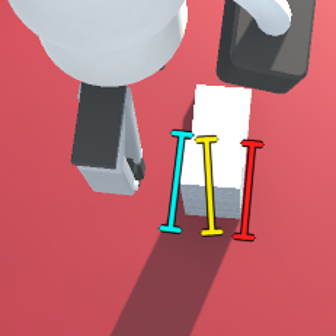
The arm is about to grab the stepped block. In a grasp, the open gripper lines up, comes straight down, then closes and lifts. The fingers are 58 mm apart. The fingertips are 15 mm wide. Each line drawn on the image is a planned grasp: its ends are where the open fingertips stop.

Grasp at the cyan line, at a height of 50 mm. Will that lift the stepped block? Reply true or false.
true
